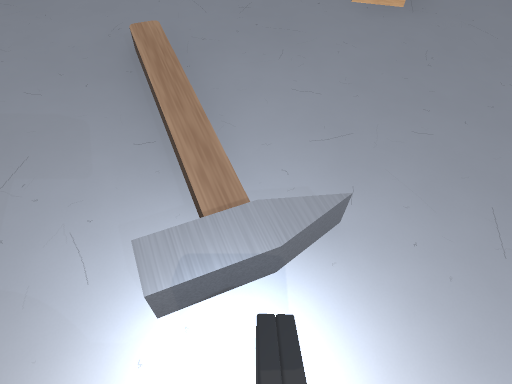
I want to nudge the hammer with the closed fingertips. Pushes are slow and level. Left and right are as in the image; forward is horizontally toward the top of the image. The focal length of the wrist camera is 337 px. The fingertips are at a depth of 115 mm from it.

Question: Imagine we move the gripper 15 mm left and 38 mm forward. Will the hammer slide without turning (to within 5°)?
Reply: Yes
